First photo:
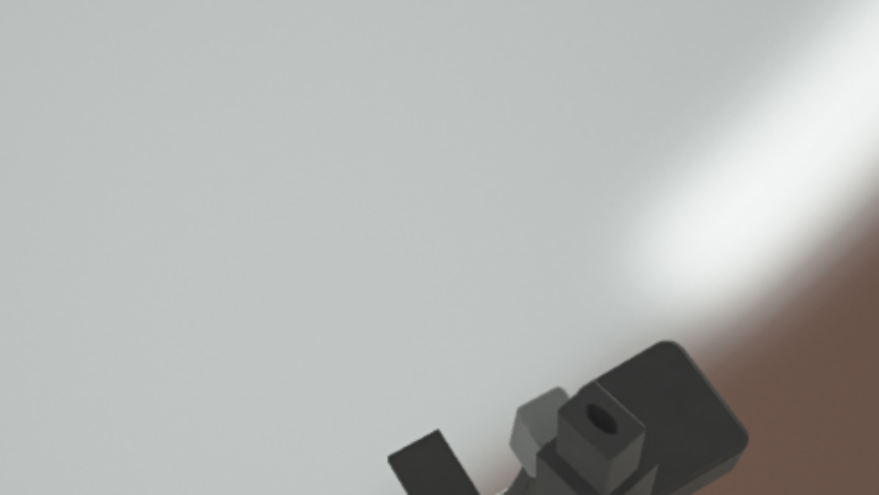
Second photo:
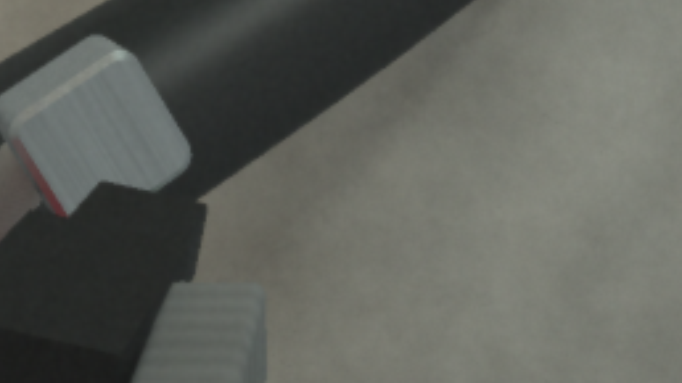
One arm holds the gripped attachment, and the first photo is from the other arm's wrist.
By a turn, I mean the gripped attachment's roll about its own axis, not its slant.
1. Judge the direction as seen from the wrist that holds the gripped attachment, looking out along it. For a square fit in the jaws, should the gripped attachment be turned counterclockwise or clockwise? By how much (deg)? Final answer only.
Counterclockwise, 11°

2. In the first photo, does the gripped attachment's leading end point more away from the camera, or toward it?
Toward

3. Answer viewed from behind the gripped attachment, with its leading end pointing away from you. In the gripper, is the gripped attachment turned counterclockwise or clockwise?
Clockwise
